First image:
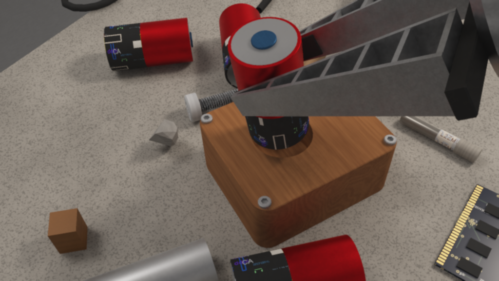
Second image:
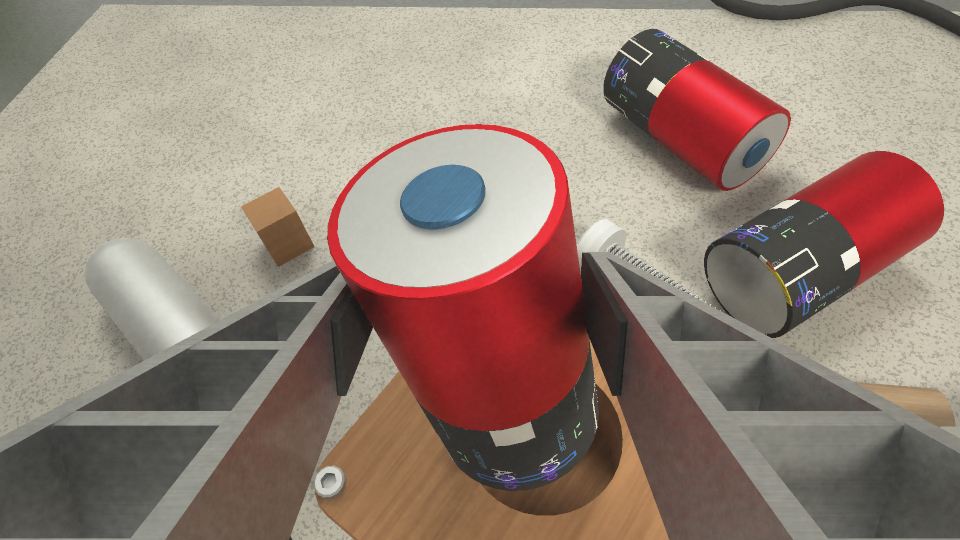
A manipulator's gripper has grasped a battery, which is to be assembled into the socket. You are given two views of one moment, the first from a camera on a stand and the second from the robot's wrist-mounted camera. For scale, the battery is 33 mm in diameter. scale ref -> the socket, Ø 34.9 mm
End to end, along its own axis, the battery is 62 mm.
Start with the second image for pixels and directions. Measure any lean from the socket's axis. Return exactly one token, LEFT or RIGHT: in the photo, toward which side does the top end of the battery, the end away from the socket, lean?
LEFT
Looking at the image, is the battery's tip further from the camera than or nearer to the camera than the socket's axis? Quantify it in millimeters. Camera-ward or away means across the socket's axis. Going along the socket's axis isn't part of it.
0.3 mm further
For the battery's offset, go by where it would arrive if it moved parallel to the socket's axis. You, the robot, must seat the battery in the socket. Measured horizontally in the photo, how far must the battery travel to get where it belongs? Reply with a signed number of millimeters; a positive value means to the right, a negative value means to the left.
+4.8 mm
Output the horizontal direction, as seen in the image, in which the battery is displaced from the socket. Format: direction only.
left
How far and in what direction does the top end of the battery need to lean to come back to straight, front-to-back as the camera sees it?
5° toward the camera
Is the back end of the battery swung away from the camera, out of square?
Yes
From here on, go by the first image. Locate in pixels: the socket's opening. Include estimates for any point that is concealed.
(282, 133)
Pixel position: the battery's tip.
(278, 125)
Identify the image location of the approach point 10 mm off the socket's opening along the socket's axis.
(282, 121)
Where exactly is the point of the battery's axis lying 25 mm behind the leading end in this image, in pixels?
(273, 94)
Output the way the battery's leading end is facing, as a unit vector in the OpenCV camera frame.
[0.15, 0.59, 0.80]
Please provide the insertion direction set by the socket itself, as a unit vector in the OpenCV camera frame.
[0.03, 0.65, 0.76]
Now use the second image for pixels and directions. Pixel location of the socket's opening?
(542, 433)
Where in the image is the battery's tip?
(518, 412)
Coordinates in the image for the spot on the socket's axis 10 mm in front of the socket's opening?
(541, 416)
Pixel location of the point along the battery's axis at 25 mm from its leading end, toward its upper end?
(495, 346)
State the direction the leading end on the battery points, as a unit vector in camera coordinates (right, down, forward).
[0.21, 0.64, 0.74]
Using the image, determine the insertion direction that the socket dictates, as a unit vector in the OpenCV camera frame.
[0.10, 0.58, 0.81]
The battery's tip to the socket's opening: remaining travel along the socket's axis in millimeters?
11.9 mm
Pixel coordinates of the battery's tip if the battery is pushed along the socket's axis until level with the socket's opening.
(520, 433)
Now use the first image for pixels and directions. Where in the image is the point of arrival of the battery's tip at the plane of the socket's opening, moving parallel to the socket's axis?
(278, 139)
